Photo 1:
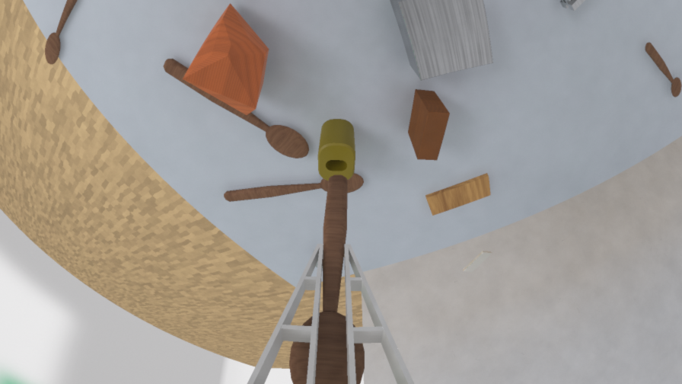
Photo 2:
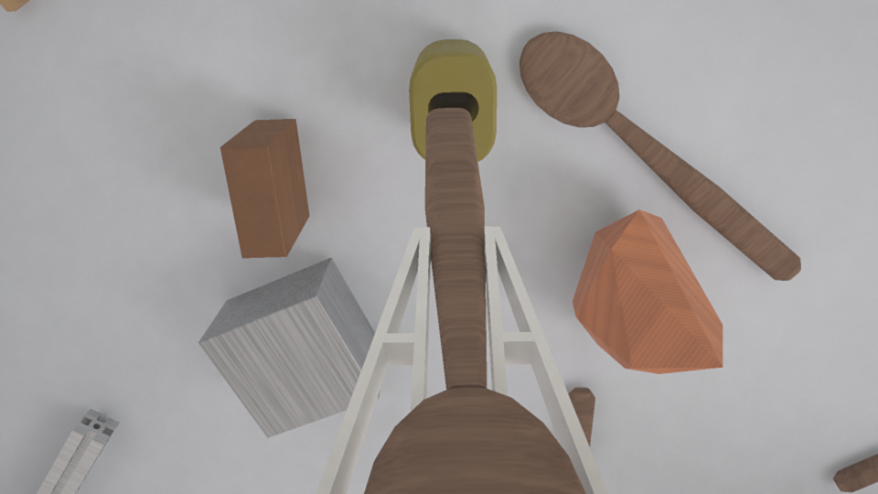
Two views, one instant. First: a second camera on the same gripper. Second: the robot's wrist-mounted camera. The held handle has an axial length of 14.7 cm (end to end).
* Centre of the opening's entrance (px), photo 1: (336, 165)
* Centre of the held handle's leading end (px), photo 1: (338, 177)
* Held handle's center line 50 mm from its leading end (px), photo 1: (335, 224)
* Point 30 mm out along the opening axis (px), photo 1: (335, 194)
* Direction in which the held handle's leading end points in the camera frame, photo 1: [0.03, -0.55, 0.83]
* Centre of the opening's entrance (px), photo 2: (453, 108)
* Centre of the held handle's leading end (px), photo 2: (448, 115)
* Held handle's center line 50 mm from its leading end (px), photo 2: (454, 200)
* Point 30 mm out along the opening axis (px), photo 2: (454, 132)
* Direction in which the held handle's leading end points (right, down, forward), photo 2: [-0.01, -0.57, 0.82]
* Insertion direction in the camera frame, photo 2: [0.01, -0.42, 0.91]
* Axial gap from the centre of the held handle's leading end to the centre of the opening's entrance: 12.4 mm
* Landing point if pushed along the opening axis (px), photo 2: (448, 106)
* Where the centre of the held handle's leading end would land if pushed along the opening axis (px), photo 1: (338, 166)
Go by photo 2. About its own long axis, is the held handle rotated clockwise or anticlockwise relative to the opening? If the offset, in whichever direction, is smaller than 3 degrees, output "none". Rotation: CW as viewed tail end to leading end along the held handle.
none
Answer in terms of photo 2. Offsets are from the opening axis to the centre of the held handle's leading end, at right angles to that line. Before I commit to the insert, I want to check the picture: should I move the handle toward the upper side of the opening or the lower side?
Move it toward the lower side in the picture.
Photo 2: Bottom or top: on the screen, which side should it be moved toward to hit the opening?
bottom
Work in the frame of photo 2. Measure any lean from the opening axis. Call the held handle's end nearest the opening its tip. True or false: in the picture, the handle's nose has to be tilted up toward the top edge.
False
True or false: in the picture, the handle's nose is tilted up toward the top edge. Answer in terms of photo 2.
True
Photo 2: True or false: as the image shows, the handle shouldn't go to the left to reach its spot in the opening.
True
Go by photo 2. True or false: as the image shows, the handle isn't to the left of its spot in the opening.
False
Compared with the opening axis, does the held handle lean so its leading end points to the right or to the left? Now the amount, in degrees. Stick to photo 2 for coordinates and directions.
Left, 1 degree
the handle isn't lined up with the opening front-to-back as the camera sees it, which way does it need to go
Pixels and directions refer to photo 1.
forward, toward the camera
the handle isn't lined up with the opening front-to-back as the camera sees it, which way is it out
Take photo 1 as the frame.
back, away from the camera
